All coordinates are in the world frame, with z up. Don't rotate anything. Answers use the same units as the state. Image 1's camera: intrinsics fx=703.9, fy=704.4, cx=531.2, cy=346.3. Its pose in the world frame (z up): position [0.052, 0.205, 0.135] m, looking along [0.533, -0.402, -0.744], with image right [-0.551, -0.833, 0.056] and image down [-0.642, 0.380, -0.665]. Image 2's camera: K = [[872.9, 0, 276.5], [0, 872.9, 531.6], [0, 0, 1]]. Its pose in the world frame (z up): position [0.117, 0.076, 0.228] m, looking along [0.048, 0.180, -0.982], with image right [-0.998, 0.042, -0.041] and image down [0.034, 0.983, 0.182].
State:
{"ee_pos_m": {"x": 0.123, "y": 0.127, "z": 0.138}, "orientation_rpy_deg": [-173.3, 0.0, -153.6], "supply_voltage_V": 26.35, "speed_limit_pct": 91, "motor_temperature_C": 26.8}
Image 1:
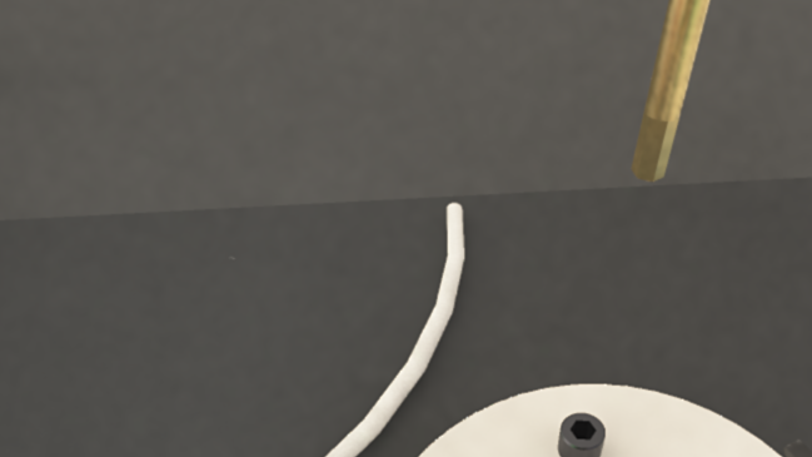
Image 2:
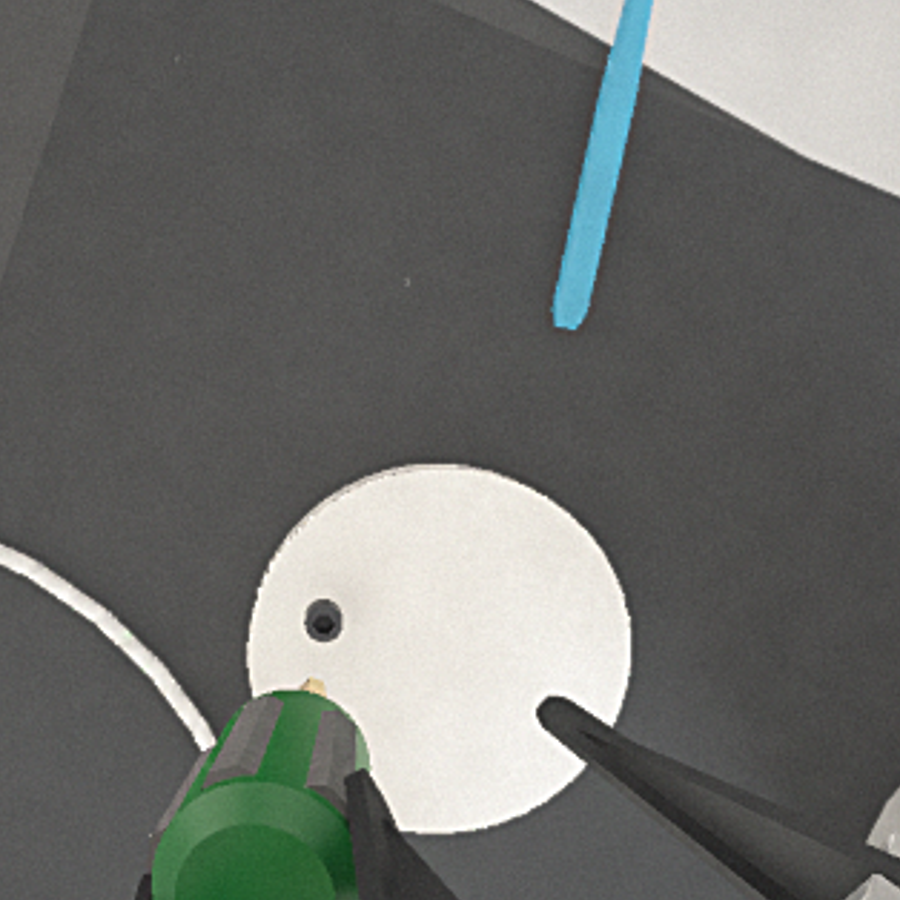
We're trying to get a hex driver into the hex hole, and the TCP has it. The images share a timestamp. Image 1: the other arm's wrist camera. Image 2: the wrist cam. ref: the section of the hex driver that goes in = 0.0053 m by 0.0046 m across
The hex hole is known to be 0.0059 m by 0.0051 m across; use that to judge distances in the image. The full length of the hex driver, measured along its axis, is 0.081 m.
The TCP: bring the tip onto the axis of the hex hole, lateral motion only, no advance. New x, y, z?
{"x": 0.121, "y": 0.133, "z": 0.138}
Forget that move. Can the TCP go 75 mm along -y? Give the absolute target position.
{"x": 0.123, "y": 0.052, "z": 0.138}
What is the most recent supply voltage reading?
26.35 V
